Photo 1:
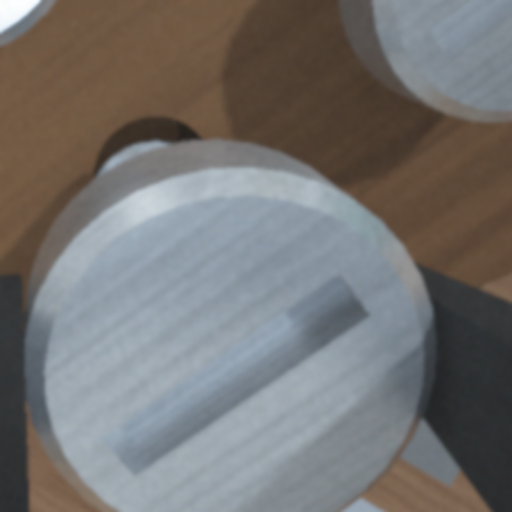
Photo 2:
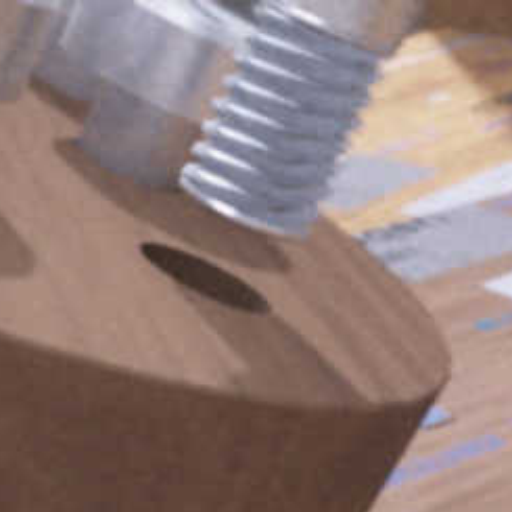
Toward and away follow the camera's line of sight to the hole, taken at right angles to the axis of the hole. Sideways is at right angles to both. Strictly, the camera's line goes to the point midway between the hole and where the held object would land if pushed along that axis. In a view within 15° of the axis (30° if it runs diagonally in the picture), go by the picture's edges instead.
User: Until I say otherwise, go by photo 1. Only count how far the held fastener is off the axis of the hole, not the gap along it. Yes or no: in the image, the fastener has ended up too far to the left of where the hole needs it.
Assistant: Yes
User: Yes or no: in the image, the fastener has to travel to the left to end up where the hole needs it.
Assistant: No
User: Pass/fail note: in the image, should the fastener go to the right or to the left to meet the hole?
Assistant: To the right
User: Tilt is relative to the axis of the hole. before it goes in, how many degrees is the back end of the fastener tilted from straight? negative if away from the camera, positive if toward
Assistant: +3°
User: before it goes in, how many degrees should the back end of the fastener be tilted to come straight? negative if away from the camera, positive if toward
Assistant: -3°
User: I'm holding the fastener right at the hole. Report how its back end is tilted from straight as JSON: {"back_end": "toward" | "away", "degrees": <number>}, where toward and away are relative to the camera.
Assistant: {"back_end": "toward", "degrees": 3}
